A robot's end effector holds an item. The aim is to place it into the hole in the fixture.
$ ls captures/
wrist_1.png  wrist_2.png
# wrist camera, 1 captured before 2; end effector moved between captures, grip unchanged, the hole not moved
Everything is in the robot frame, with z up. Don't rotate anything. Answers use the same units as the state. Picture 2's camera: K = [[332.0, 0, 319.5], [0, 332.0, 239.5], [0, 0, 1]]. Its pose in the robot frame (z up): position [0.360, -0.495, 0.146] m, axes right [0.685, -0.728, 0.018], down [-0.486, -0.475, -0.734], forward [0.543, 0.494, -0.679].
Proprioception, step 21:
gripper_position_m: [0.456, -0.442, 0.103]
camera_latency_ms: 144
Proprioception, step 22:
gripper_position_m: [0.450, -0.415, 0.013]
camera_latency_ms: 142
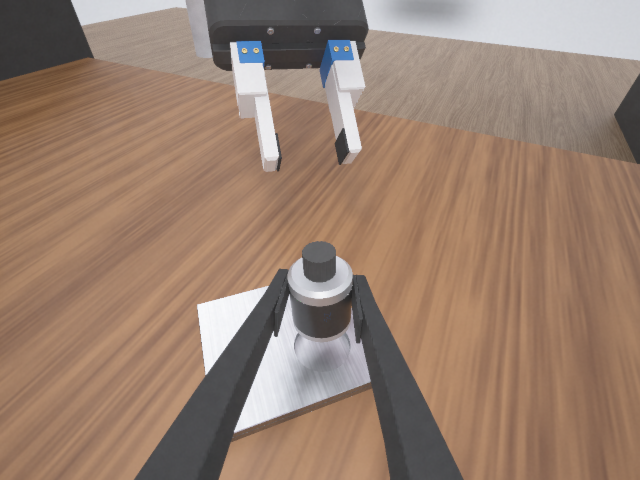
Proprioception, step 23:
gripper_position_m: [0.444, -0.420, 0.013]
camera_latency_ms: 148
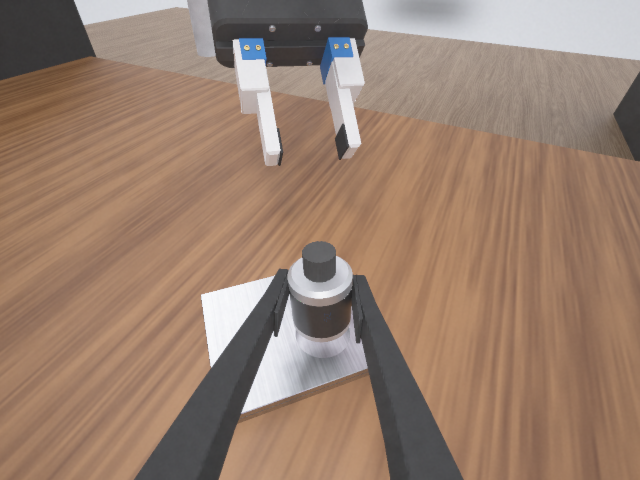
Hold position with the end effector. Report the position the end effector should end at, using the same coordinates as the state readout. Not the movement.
[0.444, -0.420, 0.013]
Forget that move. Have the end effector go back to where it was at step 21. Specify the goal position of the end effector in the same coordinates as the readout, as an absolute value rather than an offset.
[0.456, -0.442, 0.103]
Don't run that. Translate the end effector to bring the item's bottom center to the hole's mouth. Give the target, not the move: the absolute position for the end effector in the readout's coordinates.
[0.449, -0.416, -0.010]
